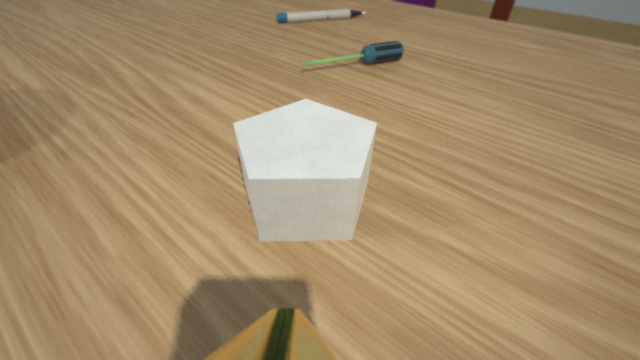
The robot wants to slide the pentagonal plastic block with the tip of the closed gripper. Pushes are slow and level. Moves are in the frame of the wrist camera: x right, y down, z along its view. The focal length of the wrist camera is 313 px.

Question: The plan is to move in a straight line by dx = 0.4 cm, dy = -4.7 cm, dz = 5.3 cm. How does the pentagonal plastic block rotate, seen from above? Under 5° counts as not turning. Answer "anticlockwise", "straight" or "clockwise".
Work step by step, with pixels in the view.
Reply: The push goes from (286, 313) to (306, 175).
In the view, it goes mostly up.
The center of mass is at (306, 168).
The push's line passes through the center of mass.
Pushing up, through the center of mass, slides it with almost no turn.
Answer: straight
